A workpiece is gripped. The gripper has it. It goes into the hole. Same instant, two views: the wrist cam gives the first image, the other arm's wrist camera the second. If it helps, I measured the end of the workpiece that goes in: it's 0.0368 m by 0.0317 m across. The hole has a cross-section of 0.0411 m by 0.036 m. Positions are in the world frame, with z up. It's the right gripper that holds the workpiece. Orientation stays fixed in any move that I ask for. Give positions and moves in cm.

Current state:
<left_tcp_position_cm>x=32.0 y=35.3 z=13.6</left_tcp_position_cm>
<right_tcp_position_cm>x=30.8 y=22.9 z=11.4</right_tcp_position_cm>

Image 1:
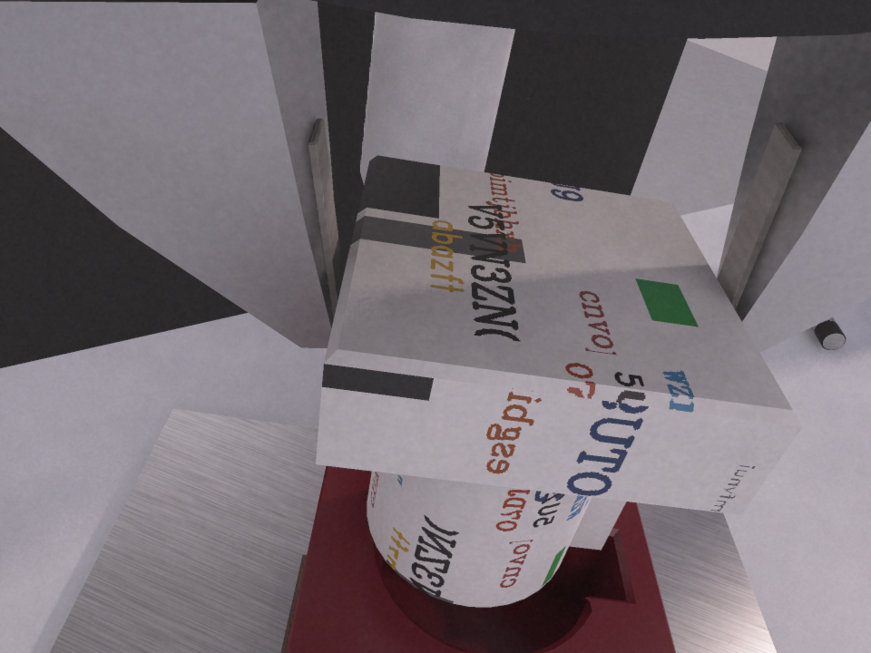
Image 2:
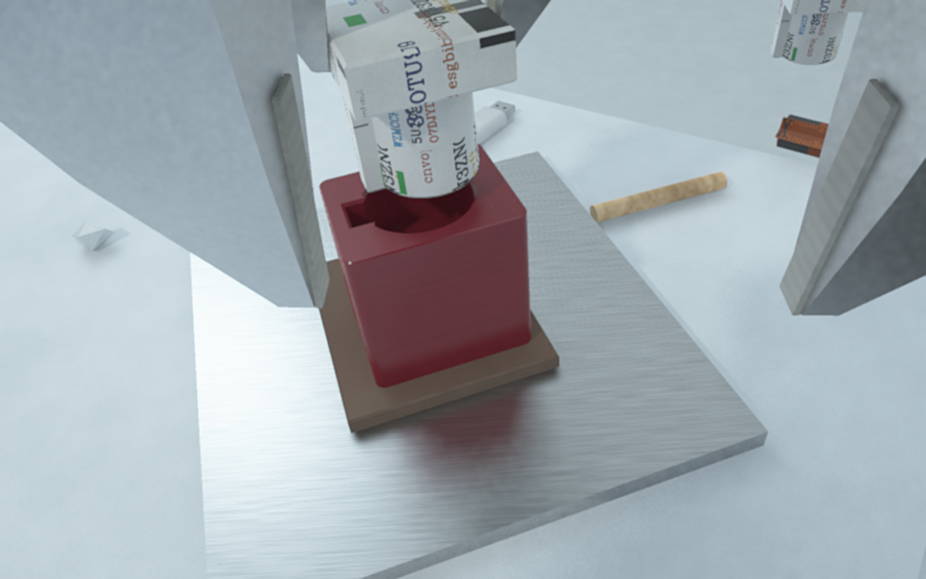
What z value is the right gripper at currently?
11.4

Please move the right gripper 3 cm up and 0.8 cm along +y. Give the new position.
x=30.8 y=23.7 z=14.4
